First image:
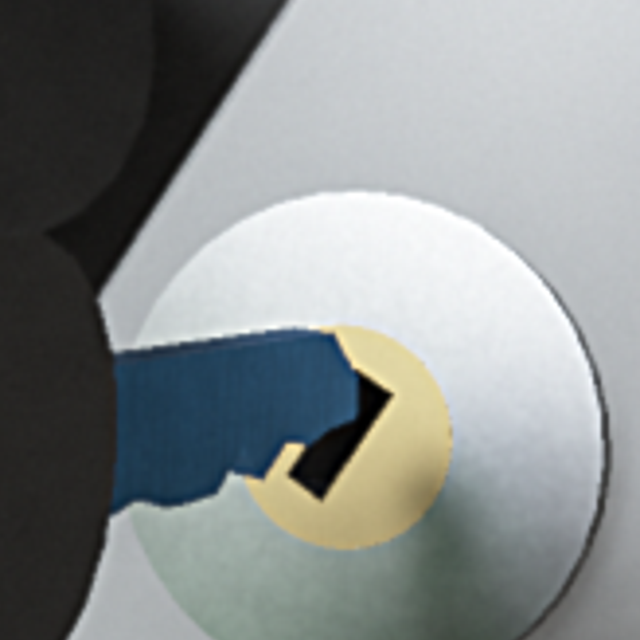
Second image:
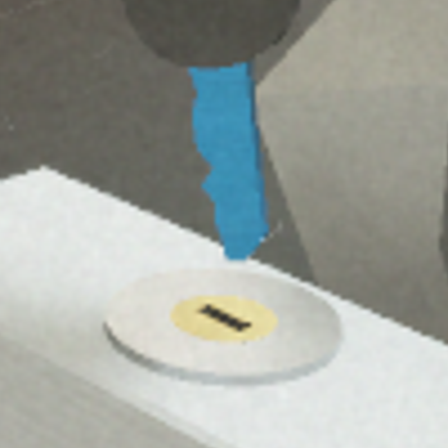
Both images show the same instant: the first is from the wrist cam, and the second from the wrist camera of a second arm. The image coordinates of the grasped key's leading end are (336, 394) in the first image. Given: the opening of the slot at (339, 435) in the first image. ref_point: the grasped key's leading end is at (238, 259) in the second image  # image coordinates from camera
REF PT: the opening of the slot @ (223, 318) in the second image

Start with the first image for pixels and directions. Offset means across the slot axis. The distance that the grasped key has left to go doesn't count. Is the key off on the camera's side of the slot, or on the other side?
the camera's side
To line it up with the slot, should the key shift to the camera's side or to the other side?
the other side
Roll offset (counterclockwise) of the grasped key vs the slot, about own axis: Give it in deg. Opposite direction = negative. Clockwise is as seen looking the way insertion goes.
26.0
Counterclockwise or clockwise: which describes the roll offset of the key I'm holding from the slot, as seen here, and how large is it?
Counterclockwise, 26.0°.
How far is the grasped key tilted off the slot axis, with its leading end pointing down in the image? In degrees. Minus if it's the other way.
-12.7
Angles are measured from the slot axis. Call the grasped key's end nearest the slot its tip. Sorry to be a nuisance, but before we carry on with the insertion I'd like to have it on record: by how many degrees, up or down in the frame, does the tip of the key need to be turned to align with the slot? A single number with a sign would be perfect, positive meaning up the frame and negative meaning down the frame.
-12.7°
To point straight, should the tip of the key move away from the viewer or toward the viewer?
away
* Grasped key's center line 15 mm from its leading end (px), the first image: (191, 423)
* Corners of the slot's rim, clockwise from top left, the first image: (357, 368), (395, 394), (321, 502), (285, 474)
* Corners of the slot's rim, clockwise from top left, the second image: (193, 310), (208, 304), (254, 326), (239, 332)
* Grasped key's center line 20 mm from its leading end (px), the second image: (222, 99)
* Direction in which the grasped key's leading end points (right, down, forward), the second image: [0.11, 0.95, 0.30]
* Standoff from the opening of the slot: 10 mm
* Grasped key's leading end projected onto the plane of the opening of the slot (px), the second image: (232, 331)
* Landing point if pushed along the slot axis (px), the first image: (394, 410)
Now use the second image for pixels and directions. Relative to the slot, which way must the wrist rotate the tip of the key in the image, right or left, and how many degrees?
Left, 10.2 degrees
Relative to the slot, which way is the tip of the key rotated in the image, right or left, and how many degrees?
Right, 10.2 degrees
